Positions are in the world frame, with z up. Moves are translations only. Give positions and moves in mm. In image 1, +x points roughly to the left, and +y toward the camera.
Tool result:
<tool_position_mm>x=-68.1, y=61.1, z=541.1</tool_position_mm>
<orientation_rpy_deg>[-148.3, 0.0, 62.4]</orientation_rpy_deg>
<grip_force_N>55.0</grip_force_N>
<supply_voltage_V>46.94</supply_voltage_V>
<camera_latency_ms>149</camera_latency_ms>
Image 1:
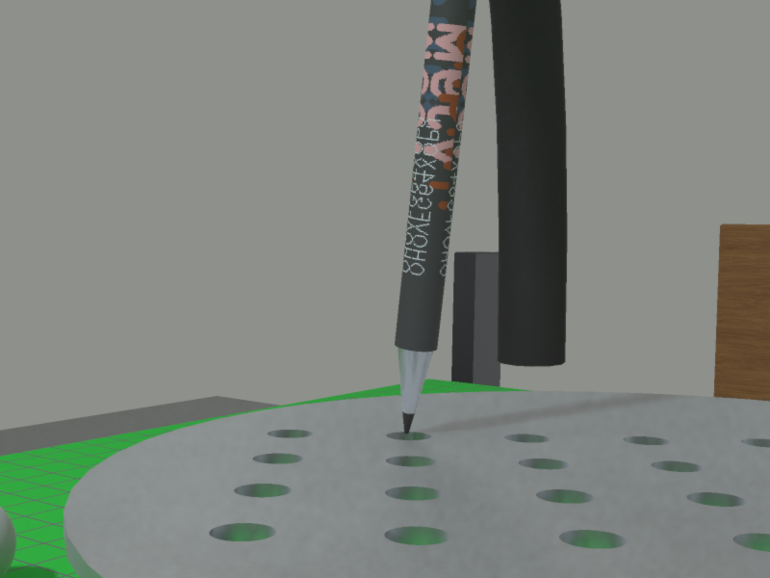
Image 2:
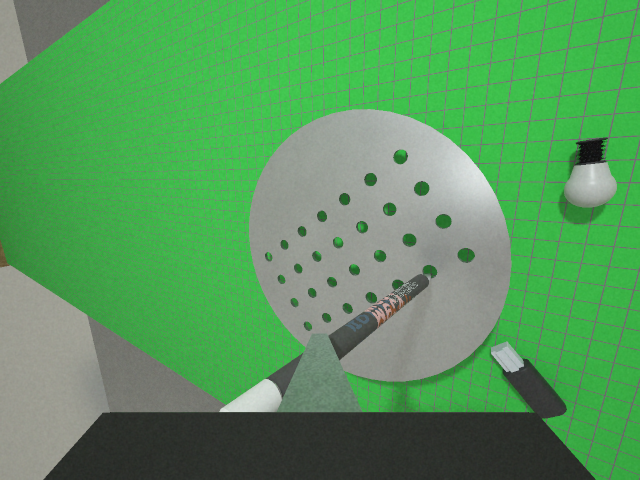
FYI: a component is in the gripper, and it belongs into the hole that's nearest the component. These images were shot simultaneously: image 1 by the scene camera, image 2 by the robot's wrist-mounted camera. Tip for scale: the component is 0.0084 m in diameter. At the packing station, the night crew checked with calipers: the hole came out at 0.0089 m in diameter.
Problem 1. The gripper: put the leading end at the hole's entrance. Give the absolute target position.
x=-68.8, y=62.6, z=540.9
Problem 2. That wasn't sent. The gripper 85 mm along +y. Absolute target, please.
x=-68.1, y=146.1, z=541.1
